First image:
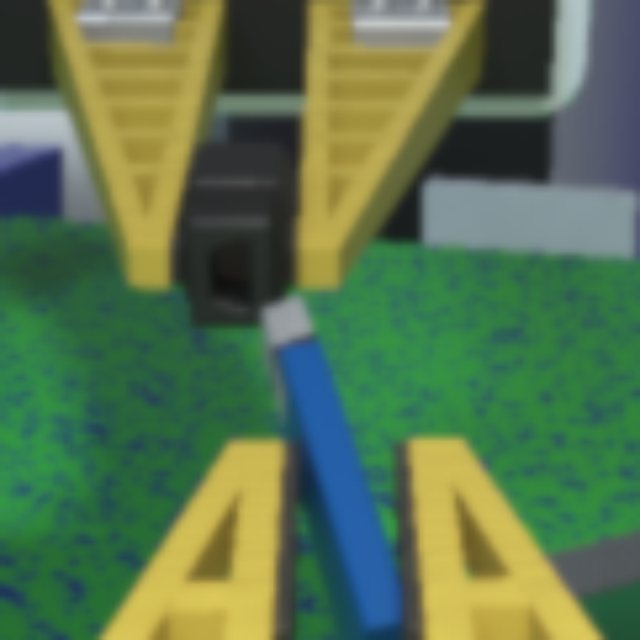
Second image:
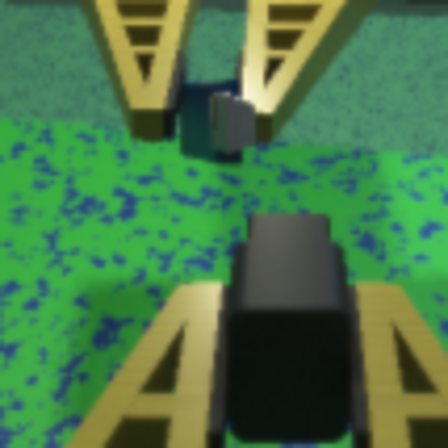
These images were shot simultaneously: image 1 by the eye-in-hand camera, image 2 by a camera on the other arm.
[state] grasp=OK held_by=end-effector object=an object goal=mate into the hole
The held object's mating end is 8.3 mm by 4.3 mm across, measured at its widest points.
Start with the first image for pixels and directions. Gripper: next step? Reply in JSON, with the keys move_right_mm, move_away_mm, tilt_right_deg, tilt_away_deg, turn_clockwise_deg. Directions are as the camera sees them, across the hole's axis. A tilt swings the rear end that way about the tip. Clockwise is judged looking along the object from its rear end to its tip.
{"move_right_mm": -6.0, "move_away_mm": 7.3, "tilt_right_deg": -17, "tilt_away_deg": -21, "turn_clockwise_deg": 2}
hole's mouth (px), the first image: (230, 276)
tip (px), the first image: (280, 325)
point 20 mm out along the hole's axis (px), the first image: (219, 353)
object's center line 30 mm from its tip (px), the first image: (358, 576)
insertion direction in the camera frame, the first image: [-0.01, -0.34, 0.94]
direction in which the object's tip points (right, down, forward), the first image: [-0.26, -0.65, 0.71]
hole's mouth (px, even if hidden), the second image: (288, 263)
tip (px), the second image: (240, 124)
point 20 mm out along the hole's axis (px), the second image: (288, 189)
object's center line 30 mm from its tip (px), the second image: (201, 119)
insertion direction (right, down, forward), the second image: [0.00, 0.36, -0.93]
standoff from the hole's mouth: 2.7 cm
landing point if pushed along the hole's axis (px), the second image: (232, 214)
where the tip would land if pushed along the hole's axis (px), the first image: (288, 224)

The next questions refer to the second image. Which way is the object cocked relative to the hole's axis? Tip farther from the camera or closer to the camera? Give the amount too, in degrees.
closer, 23°

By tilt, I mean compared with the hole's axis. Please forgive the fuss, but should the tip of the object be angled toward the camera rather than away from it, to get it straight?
No
